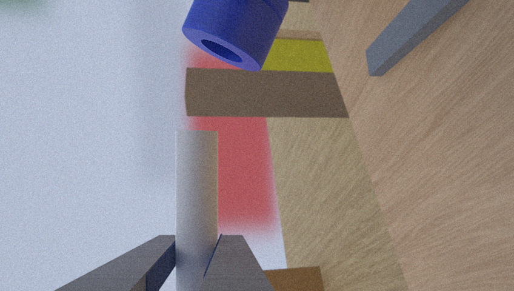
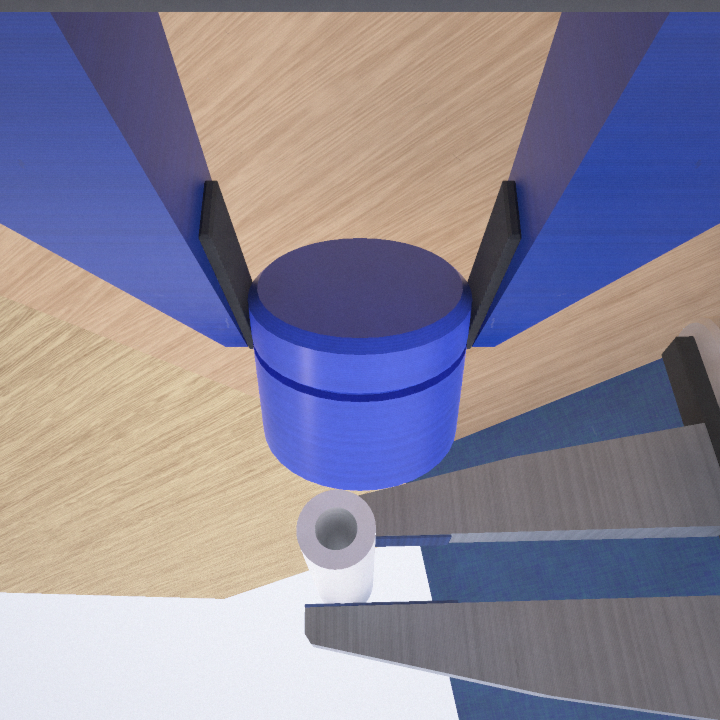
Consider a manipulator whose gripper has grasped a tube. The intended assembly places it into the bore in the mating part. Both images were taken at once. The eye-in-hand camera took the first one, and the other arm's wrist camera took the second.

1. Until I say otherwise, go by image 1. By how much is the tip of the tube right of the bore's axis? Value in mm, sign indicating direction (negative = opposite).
3.1
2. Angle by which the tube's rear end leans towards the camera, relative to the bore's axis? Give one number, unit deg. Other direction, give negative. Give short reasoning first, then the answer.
If it were straight, the tube would be seen about 93° from end-on
It's seen about 87° from end-on
Its rear end leans 93 - 87 = 6° closer to the camera, so its leading end points farther from the camera
Final answer: 6
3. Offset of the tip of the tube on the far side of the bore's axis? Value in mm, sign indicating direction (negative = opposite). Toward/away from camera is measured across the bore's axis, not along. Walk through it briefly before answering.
Image 1: leading end at (196, 131), bore at (222, 51)
Image 2: leading end at (336, 528), bore at (359, 419)
Let g be the gap along the axis, d the offset away from image 1's camera, and s the offset to the right in image 1
s ≈ 3.1 mm
In image 1 it looks 28.5 mm out along the axis: 0.98 g + 0.22 d = 28.5
In image 2 it looks -4.4 mm across the axis (right is positive): -0.97 d - 0.24 s = -4.4
Solving: g = 28.2 mm, d = 3.8 mm
Final answer: 3.8
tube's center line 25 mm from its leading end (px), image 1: (196, 201)
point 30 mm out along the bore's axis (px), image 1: (186, 132)
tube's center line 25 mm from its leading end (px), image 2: (341, 557)
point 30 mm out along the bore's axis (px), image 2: (359, 543)
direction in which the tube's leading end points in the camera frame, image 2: [-0.01, -0.50, -0.87]
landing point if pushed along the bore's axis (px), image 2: (331, 410)
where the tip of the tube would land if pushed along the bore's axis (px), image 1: (229, 57)
